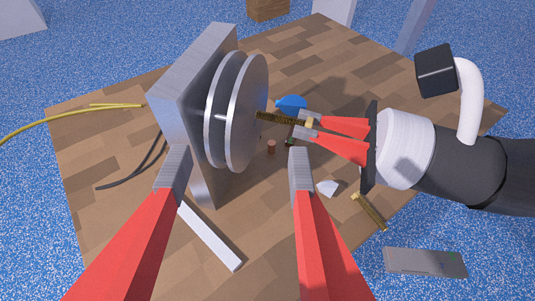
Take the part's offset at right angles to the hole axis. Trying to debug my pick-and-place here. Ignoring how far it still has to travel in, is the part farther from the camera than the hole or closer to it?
Closer

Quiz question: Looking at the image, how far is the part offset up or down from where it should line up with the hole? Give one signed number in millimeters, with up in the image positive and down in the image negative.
+9.9 mm
